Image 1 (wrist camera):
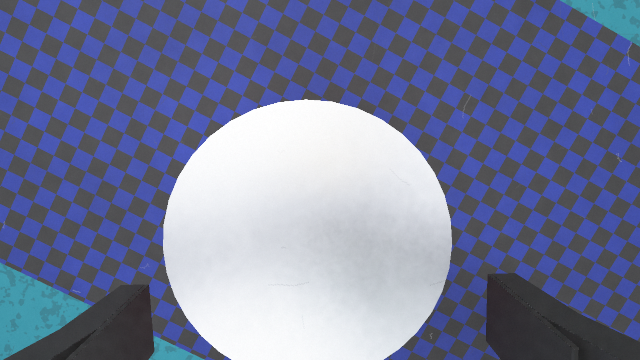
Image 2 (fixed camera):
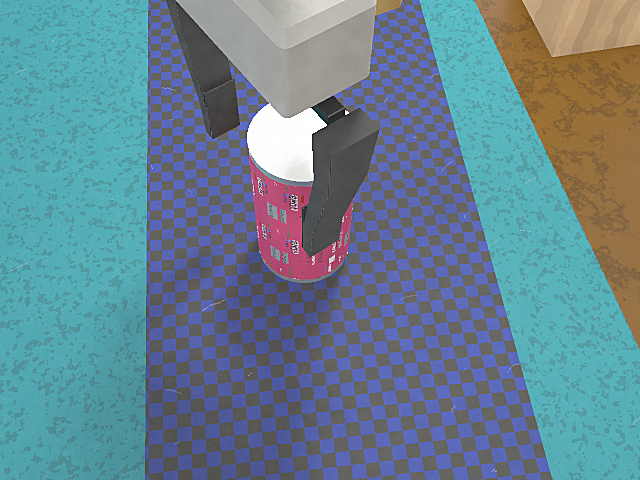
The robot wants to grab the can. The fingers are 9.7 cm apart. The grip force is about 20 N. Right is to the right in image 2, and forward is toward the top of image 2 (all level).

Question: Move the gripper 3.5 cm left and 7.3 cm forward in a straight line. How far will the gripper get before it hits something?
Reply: About 2.1 cm
